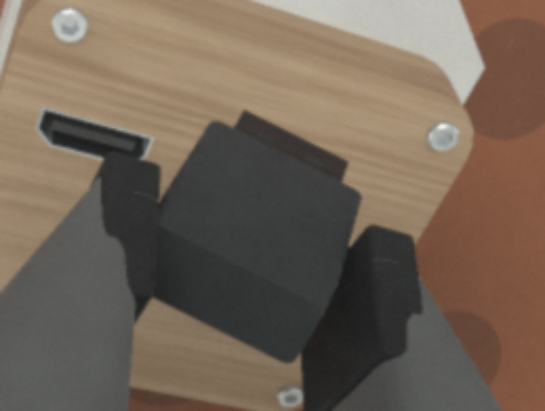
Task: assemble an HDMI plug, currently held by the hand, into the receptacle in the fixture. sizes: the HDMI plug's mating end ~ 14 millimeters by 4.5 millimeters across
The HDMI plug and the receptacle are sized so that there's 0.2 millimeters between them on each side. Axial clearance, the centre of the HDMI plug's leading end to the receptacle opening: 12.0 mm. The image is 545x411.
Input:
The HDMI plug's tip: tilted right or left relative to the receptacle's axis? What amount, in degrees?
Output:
18° right
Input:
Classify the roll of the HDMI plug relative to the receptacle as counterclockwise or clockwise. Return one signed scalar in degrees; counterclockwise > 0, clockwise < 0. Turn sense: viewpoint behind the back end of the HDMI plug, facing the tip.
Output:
-1
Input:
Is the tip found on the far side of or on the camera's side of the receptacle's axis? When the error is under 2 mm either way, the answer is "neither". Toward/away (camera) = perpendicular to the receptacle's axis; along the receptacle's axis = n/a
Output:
Camera's side
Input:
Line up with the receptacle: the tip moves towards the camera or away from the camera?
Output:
Away
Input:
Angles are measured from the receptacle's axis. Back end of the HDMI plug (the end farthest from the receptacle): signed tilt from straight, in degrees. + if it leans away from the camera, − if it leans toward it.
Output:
-10°
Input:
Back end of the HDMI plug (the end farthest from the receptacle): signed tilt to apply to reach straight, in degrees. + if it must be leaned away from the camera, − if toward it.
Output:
10°
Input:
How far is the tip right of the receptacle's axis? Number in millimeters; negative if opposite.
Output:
24.4
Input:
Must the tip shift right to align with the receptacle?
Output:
No
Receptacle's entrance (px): (93, 139)
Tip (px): (289, 149)
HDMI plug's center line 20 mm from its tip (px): (253, 229)
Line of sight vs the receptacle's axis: 33°
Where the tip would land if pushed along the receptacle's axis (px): (276, 98)
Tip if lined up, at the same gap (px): (92, 192)
